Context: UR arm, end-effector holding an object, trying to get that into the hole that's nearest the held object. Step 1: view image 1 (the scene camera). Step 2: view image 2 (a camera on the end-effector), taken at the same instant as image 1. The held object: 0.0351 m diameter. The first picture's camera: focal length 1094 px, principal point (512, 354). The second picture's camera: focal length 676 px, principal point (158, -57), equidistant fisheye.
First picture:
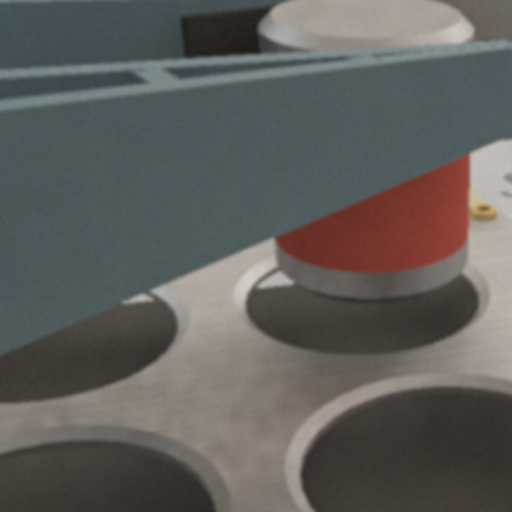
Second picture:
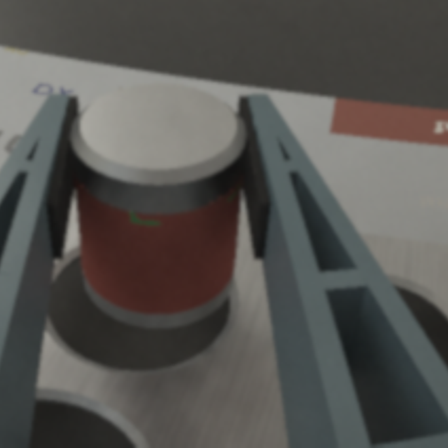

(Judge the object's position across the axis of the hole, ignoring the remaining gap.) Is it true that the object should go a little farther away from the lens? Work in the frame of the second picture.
Yes
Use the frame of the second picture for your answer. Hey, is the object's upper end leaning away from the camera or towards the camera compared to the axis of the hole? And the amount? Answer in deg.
0°
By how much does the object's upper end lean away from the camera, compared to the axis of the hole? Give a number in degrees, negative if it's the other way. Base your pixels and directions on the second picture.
0
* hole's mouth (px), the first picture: (363, 291)
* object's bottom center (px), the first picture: (373, 264)
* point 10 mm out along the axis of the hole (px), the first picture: (362, 243)
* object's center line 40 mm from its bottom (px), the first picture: (368, 46)
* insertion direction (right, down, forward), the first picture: [-0.04, 0.86, 0.50]
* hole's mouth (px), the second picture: (138, 296)
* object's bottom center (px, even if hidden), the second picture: (158, 277)
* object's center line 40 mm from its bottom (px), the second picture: (158, 143)
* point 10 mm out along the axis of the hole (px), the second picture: (138, 268)
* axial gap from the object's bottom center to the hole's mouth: 7.7 mm
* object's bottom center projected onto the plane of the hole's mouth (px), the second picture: (158, 298)
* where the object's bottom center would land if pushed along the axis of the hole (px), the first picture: (373, 301)
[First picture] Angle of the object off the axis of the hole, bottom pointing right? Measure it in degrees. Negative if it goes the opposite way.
0
